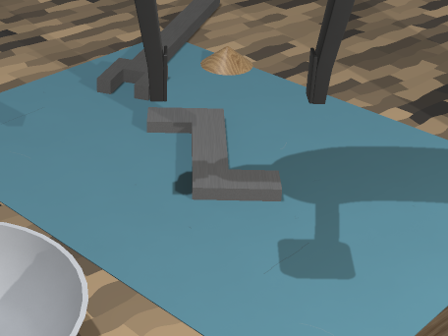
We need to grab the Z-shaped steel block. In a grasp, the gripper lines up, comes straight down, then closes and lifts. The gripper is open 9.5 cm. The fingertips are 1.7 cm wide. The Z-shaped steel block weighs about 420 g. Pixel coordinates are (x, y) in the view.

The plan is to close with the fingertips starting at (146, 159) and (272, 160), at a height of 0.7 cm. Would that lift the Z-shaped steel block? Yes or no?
Yes
